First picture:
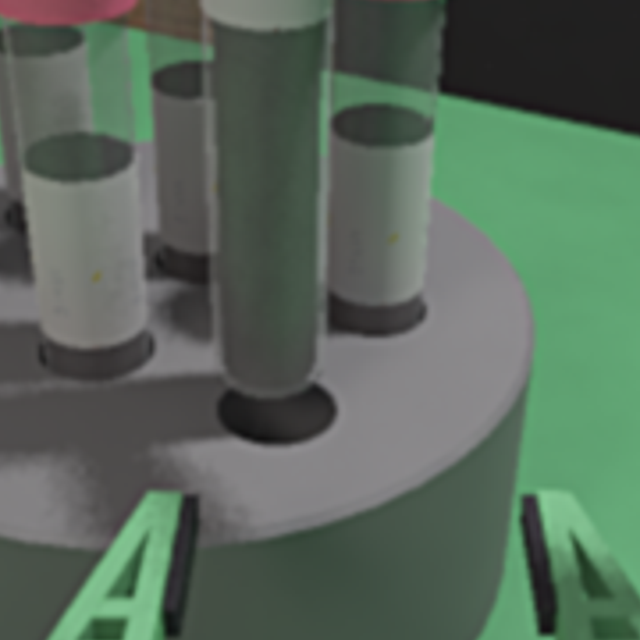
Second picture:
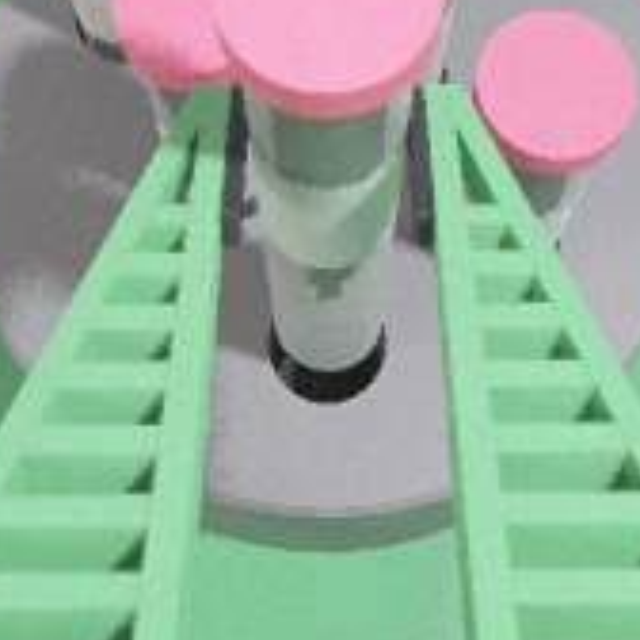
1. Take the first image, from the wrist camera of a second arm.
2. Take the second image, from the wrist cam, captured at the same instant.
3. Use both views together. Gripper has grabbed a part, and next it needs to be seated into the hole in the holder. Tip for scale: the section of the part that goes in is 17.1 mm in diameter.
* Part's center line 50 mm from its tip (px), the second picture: [328, 221]
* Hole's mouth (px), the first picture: [277, 408]
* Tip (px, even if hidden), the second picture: [328, 317]
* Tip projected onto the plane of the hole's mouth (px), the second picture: [328, 326]
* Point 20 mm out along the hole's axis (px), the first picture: [277, 302]
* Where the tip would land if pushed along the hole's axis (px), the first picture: [269, 399]
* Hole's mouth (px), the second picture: [327, 343]
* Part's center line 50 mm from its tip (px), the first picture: [267, 68]
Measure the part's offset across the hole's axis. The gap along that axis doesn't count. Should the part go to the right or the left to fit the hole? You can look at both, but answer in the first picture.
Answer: It should go to the right.
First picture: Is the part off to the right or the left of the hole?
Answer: It's off to the left.
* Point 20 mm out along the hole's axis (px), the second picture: [327, 312]
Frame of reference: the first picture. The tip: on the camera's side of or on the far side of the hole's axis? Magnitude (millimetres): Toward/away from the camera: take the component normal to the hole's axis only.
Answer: Far side, 2.4 mm
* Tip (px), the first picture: [269, 369]
